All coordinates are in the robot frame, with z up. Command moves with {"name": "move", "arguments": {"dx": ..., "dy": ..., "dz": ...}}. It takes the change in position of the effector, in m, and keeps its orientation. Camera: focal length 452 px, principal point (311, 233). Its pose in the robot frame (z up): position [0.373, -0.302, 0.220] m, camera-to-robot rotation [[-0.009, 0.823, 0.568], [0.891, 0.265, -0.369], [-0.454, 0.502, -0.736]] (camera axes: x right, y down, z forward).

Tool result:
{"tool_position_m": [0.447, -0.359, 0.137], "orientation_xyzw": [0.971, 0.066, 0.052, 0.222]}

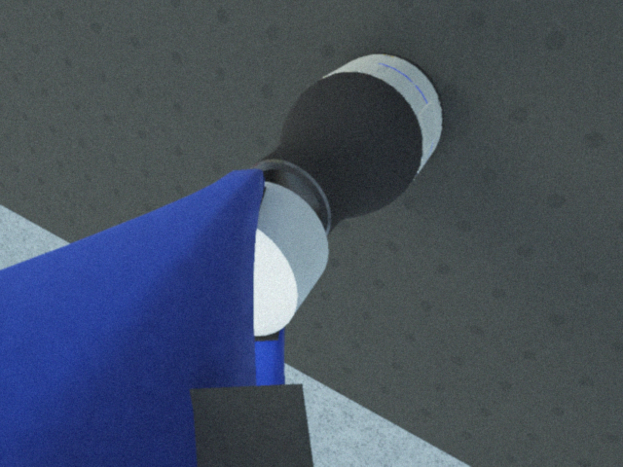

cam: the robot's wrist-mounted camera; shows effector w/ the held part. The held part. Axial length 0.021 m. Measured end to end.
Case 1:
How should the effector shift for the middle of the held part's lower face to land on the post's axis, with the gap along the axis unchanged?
{"name": "move", "arguments": {"dx": -0.004, "dy": -0.002, "dz": 0.000}}

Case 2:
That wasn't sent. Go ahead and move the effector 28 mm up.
{"name": "move", "arguments": {"dx": 0.000, "dy": 0.000, "dz": 0.028}}
